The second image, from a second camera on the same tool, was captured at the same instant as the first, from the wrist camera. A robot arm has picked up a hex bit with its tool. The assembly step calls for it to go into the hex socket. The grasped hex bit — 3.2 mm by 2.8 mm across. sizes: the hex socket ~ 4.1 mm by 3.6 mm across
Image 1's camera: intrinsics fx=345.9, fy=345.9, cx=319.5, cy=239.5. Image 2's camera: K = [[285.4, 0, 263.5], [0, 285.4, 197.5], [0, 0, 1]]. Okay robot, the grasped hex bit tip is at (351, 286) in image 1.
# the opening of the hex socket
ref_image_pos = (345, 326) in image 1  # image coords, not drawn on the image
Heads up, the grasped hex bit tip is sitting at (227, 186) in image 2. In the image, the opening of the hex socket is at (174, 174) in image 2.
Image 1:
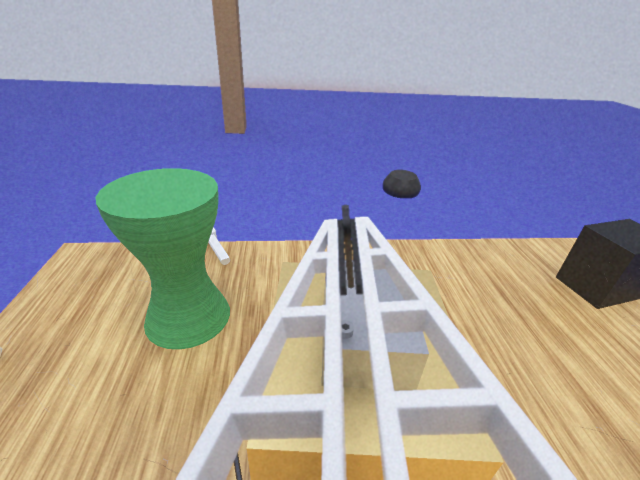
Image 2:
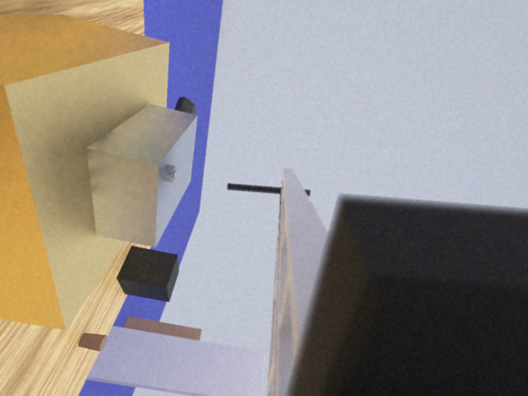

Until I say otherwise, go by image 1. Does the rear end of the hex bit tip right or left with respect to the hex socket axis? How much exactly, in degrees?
Left, 9 degrees

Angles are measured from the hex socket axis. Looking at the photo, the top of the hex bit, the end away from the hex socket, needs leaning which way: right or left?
right

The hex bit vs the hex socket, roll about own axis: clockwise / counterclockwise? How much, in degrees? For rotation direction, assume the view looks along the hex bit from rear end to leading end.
Unclear from this view: somewhere between 9 degrees clockwise and 36 degrees counterclockwise. I'd look again from closer, or from another side.
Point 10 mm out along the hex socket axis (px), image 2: (195, 179)
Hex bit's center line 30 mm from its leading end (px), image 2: (291, 191)
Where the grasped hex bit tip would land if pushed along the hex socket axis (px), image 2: (174, 174)
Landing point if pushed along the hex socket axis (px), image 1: (345, 326)
